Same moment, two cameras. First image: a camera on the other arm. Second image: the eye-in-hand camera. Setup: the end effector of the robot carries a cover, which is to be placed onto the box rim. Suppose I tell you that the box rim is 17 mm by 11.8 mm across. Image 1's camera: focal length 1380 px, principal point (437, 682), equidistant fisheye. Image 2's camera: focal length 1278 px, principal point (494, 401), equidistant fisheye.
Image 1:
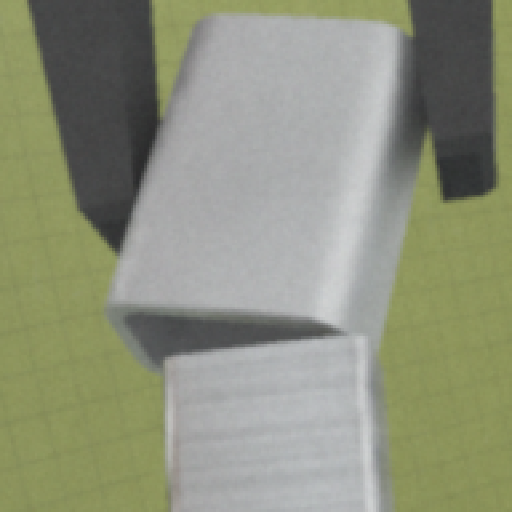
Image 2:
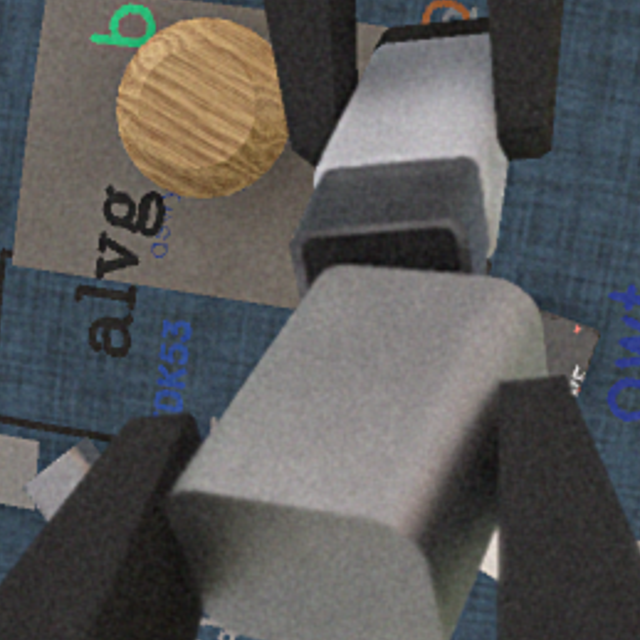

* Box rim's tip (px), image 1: (275, 367)
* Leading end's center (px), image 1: (237, 353)
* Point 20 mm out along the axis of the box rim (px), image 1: (265, 153)
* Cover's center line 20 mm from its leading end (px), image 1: (288, 161)
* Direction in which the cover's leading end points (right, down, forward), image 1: [-0.18, 0.97, -0.18]
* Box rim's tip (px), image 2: (384, 280)
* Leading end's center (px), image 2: (431, 345)
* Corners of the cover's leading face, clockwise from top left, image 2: (307, 260), (538, 279), (553, 428), (340, 402)
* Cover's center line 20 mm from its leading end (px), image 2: (352, 490)
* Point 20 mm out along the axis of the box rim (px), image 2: (350, 395)
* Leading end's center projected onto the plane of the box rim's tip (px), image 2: (435, 326)
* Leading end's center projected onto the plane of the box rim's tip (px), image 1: (239, 391)
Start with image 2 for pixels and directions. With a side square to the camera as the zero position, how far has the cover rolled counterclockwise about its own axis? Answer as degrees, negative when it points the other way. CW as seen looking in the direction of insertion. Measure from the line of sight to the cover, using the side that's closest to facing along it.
30.4
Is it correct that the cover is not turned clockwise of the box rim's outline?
No
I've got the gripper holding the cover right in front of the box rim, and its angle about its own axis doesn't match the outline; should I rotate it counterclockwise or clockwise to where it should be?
Rotate it 1.6° counterclockwise.
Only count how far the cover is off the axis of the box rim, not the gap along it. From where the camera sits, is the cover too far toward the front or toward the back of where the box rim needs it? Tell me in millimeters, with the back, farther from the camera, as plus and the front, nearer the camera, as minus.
+3.4 mm
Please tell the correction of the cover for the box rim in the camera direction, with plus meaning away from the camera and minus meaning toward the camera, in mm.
-3.4 mm
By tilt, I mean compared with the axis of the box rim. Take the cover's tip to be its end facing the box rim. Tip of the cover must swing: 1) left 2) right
1
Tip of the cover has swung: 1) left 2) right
2
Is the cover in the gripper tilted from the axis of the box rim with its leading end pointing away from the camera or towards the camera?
Towards
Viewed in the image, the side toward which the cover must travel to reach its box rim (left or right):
Left
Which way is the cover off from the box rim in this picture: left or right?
right
